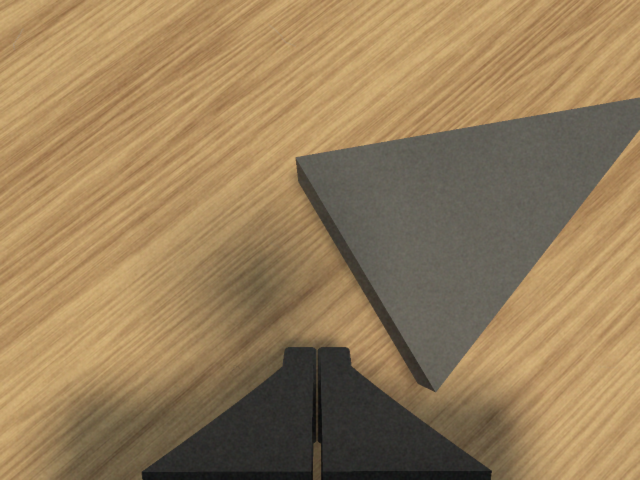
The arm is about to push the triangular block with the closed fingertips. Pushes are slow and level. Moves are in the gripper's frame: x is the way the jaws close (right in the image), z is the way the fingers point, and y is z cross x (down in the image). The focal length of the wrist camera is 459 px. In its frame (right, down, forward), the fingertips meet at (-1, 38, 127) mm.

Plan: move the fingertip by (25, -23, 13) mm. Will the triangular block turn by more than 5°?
No.
